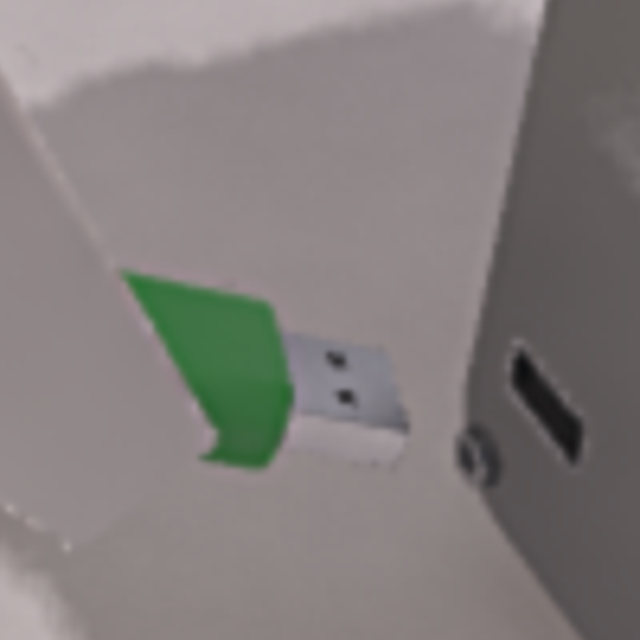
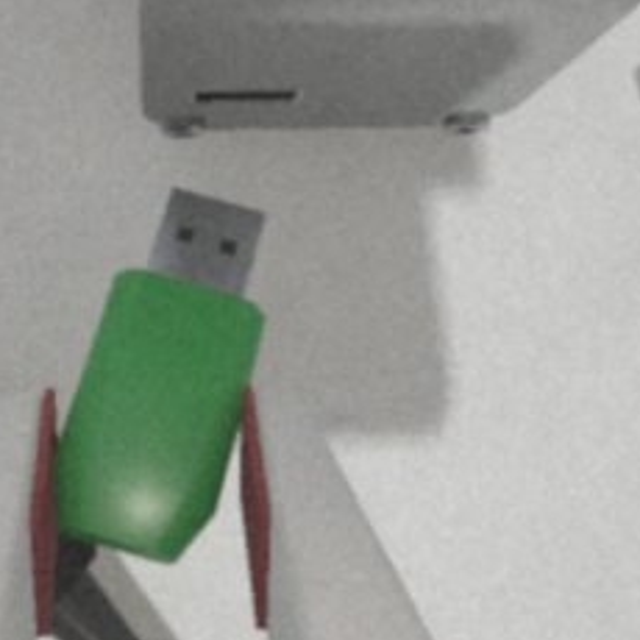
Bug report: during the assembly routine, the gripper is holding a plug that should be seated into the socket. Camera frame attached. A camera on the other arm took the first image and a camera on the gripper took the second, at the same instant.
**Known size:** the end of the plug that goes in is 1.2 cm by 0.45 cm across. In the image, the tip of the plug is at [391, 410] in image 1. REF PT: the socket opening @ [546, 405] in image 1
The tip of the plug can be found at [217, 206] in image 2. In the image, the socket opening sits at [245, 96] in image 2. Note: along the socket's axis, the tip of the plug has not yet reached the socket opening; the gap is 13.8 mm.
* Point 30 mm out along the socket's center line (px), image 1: [247, 475]
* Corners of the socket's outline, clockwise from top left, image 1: [517, 342], [587, 428], [576, 470], [508, 384]
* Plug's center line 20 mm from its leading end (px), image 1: [182, 368]
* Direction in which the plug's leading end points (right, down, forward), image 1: [0.96, 0.18, 0.22]
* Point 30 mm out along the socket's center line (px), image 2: [254, 340]
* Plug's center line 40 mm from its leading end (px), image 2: [119, 537]
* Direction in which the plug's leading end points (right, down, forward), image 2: [0.27, -0.84, 0.46]
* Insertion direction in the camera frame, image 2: [-0.02, -0.97, 0.23]
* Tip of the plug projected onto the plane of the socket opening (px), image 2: [214, 96]
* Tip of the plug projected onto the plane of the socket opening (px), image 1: [525, 379]
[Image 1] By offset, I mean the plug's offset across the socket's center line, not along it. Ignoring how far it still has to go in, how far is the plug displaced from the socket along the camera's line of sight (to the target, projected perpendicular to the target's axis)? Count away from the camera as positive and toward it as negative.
+3 mm
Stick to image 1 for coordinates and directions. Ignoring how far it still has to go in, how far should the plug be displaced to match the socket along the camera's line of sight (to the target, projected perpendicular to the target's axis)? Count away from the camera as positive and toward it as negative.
-3 mm
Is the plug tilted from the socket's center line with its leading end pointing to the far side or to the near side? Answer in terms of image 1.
Near side
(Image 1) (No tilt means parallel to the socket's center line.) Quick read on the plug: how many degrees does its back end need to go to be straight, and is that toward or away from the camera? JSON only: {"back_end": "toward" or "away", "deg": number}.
{"back_end": "toward", "deg": 2}
